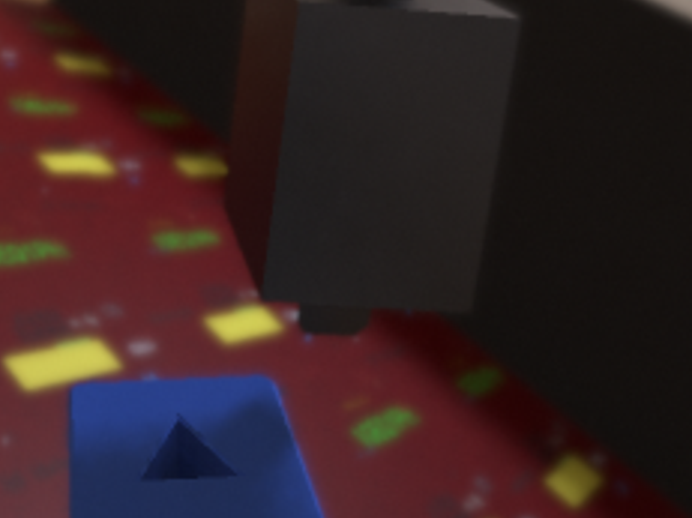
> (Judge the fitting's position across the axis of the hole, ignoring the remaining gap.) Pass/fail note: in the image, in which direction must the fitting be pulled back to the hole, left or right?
Left
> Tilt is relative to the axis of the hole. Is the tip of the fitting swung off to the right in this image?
No.
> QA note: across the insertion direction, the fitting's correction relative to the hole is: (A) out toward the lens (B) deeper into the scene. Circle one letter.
A
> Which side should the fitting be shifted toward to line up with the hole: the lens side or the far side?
the lens side
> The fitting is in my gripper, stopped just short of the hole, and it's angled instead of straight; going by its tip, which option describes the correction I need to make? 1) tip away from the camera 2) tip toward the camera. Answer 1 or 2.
1
